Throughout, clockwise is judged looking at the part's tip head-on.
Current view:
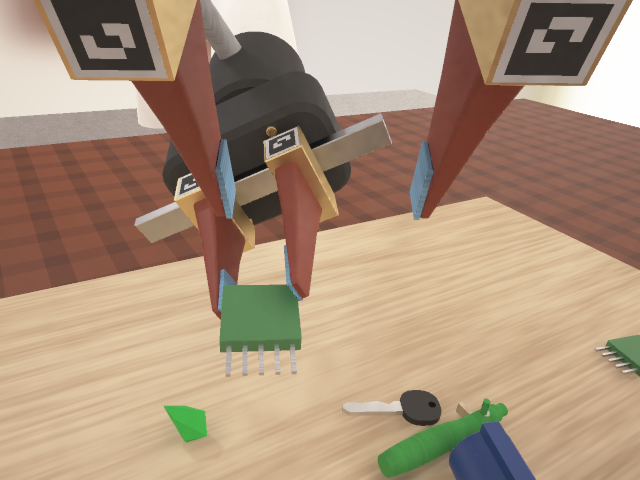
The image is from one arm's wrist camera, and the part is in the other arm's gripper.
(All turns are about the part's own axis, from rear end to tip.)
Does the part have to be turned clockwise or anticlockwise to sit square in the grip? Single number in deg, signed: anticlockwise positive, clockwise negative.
+28
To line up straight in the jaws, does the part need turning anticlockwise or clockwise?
anticlockwise
